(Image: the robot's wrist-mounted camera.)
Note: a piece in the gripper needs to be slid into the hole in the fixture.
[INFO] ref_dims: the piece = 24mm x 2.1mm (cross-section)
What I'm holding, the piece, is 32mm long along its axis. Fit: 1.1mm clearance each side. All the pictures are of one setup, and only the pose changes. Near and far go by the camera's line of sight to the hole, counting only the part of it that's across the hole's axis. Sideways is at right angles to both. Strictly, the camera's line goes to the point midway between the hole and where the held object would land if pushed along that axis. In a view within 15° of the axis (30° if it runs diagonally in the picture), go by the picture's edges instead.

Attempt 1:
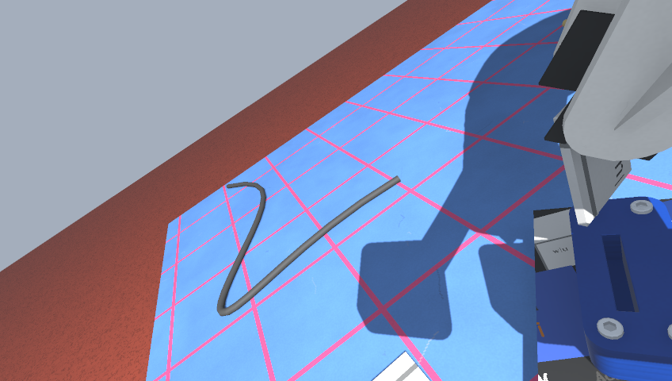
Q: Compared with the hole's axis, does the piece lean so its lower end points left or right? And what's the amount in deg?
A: 2.0° right
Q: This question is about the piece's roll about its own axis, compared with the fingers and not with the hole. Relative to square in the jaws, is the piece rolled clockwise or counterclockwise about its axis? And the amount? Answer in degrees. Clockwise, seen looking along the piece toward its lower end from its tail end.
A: 28.9° clockwise
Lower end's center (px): (605, 197)
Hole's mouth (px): (618, 269)
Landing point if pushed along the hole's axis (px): (612, 249)

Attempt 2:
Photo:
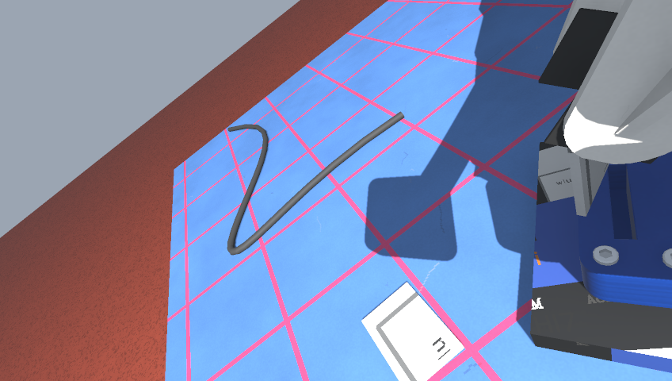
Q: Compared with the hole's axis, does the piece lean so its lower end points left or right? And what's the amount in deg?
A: 0.0°
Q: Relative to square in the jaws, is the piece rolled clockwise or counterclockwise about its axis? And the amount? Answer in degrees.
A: 22.3° clockwise
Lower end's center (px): (596, 182)
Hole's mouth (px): (620, 198)
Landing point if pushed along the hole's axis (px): (597, 196)

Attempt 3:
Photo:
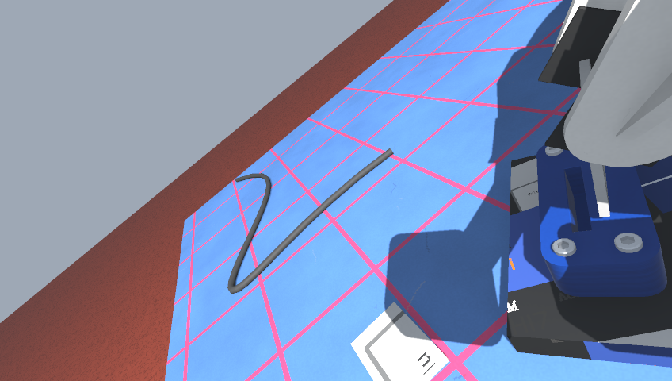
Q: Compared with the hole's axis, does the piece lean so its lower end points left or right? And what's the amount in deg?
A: 3.2° left
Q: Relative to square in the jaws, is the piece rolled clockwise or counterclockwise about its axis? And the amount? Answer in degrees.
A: 4.3° clockwise
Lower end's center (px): (601, 181)
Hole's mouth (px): (576, 196)
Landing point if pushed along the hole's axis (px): (604, 191)

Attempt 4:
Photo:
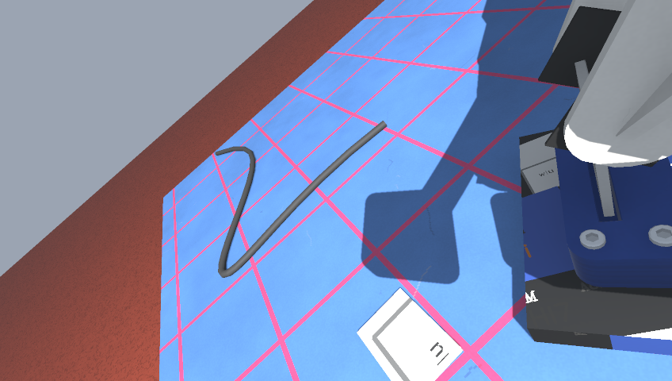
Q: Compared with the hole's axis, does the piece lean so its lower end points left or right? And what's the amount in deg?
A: 0.0°
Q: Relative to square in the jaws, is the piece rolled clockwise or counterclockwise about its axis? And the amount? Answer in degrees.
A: 0.0°
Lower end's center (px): (601, 181)
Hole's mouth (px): (601, 181)
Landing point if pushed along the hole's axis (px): (601, 181)

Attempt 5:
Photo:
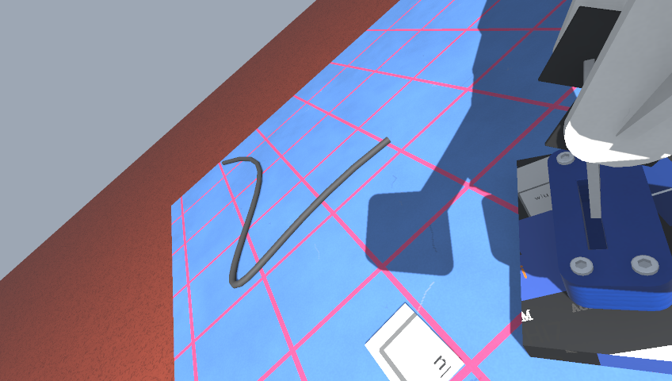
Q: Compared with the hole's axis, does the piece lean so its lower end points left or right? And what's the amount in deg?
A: 3.7° left
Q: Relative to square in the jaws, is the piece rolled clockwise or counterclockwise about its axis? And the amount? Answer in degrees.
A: 6.4° clockwise
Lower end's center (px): (595, 184)
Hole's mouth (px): (590, 211)
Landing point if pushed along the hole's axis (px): (600, 210)
